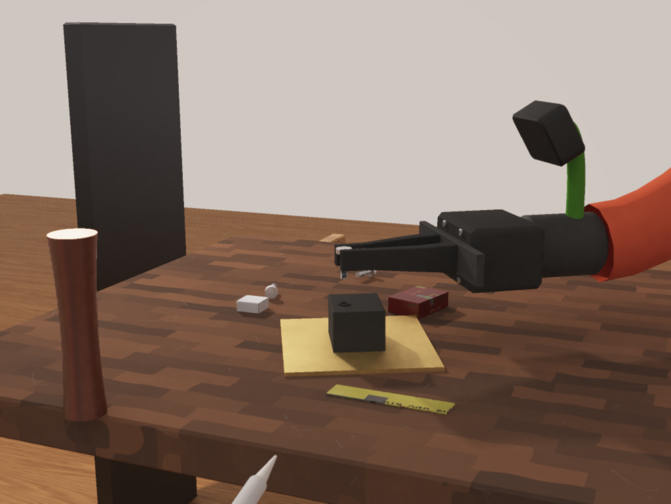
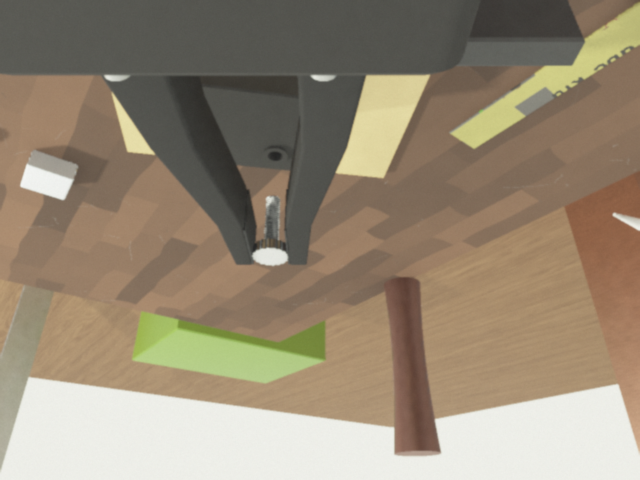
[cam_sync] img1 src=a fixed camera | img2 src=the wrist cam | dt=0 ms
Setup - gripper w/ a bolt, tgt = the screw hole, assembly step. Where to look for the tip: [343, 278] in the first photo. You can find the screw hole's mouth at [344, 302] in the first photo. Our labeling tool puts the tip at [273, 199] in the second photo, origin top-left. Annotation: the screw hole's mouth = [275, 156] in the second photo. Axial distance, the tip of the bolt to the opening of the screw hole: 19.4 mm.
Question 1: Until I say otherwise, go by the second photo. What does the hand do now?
It's lined up and straight, so push it straight in.
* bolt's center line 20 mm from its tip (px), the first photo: [343, 252]
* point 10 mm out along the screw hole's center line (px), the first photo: [343, 290]
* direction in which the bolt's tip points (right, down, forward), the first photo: [0.00, 0.97, 0.24]
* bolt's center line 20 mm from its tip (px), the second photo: [270, 248]
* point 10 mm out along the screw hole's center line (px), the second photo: [274, 177]
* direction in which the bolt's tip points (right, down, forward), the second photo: [-0.01, -0.86, 0.50]
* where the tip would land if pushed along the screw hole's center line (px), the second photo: [275, 156]
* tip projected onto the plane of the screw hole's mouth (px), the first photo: [344, 302]
